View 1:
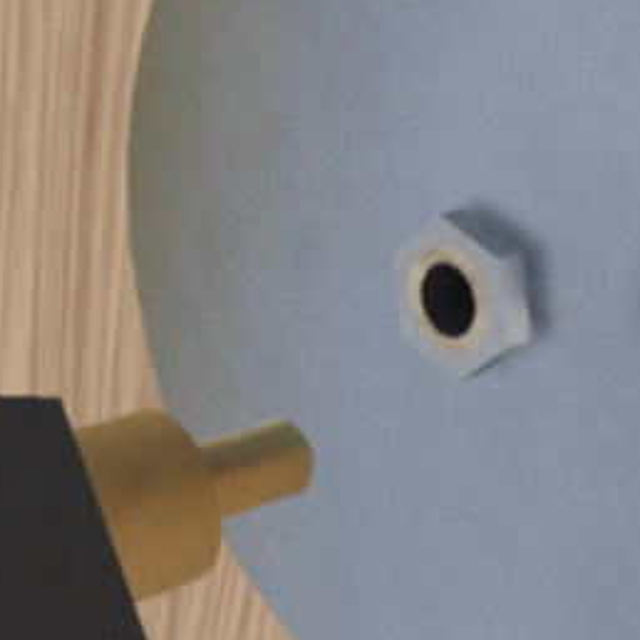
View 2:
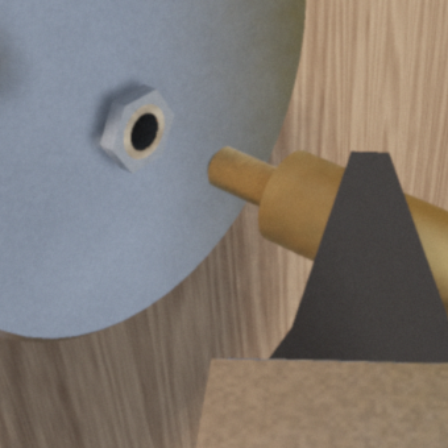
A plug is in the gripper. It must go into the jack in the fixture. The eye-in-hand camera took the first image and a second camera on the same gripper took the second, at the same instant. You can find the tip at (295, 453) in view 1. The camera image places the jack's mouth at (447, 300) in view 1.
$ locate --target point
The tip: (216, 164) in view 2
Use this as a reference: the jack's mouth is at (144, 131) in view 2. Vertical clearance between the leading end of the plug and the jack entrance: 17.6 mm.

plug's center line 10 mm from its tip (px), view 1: (178, 492)
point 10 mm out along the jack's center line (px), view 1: (344, 335)
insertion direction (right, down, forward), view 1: [0.85, -0.32, 0.41]
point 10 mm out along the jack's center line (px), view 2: (198, 154)
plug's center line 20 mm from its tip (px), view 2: (348, 223)
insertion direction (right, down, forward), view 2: [-0.85, -0.37, 0.37]
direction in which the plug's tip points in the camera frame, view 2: [-0.86, -0.39, 0.34]
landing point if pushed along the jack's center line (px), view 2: (114, 121)
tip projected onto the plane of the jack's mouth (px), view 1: (481, 384)
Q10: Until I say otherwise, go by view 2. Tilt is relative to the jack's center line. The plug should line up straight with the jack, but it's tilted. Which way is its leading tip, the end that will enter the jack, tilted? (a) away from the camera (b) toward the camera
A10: b
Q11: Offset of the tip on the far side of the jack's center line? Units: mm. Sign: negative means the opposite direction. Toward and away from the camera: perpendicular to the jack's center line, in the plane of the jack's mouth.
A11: -6.7
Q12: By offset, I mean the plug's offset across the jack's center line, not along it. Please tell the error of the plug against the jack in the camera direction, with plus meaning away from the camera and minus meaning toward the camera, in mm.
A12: -6.7 mm
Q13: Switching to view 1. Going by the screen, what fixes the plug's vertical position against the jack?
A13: Bring it higher
